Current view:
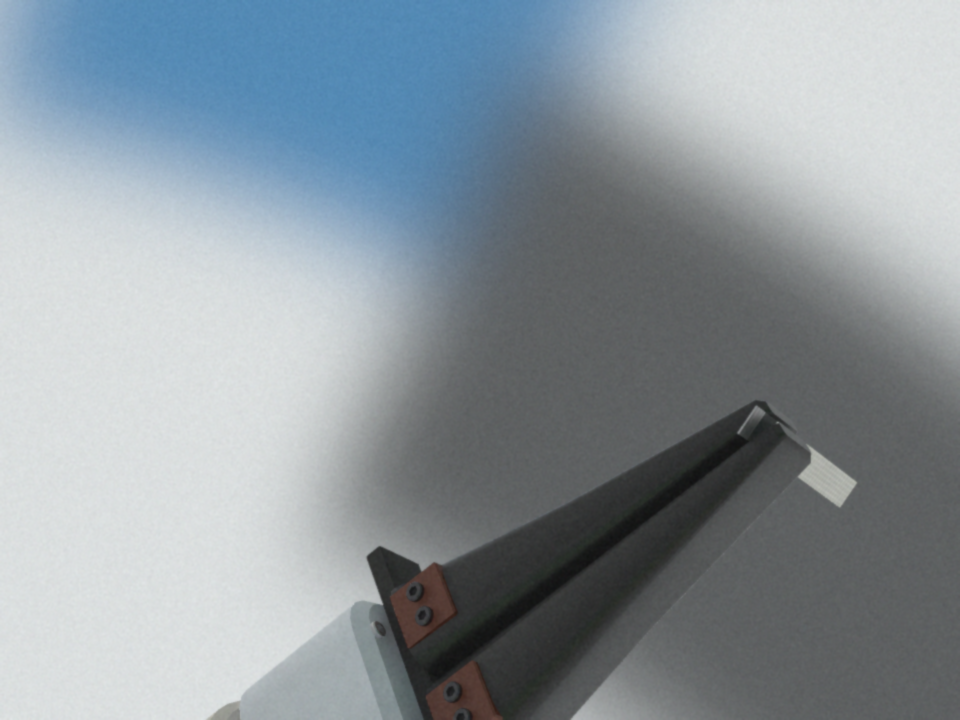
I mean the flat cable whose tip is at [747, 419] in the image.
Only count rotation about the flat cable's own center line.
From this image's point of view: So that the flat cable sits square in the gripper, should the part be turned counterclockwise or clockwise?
Clockwise
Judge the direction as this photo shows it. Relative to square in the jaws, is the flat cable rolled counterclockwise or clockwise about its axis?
Counterclockwise
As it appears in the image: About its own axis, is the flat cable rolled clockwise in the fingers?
No
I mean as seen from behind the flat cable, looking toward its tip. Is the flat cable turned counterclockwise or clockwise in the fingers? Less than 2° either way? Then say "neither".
Clockwise
